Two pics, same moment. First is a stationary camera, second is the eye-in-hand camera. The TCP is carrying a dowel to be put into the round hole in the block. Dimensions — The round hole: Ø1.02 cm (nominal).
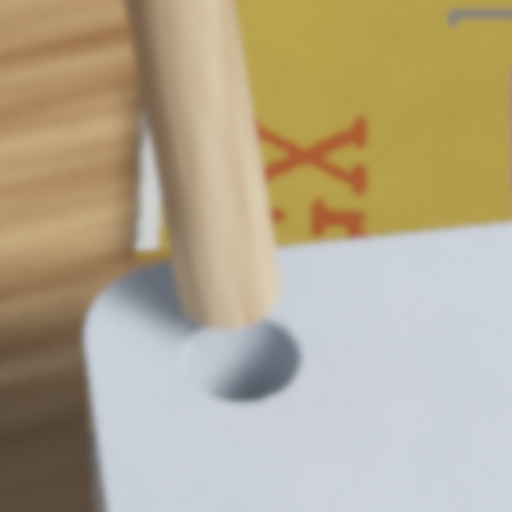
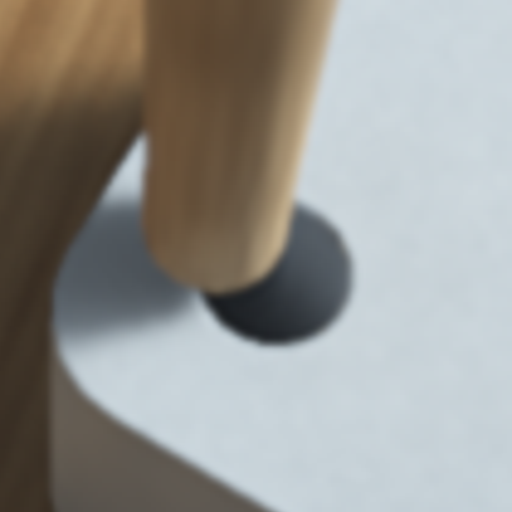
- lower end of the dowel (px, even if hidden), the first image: (230, 294)
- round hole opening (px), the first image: (243, 356)
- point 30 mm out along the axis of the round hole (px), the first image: (238, 136)
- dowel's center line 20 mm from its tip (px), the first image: (205, 154)
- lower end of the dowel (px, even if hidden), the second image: (213, 225)
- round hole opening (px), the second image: (271, 271)
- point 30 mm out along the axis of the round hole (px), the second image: (321, 74)
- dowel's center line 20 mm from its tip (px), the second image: (225, 124)
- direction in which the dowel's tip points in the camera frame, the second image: [0.06, 0.39, 0.92]
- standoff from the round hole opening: 0.4 cm
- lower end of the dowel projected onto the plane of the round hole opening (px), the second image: (210, 245)
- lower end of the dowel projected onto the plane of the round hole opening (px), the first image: (231, 320)
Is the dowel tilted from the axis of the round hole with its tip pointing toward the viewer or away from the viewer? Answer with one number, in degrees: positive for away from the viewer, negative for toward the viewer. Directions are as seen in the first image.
1.6
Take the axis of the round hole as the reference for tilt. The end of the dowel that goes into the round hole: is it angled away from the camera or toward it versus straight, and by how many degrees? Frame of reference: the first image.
Away from the camera, 1.6°
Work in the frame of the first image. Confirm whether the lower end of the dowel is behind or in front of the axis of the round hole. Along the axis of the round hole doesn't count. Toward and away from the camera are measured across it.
behind
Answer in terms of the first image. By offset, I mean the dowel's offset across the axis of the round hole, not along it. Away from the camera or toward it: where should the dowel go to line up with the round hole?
Toward it
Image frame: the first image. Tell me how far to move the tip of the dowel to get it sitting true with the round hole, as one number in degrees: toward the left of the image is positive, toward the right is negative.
5.4°
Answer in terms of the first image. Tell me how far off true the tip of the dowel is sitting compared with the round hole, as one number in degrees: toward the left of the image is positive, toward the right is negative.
-5.4°
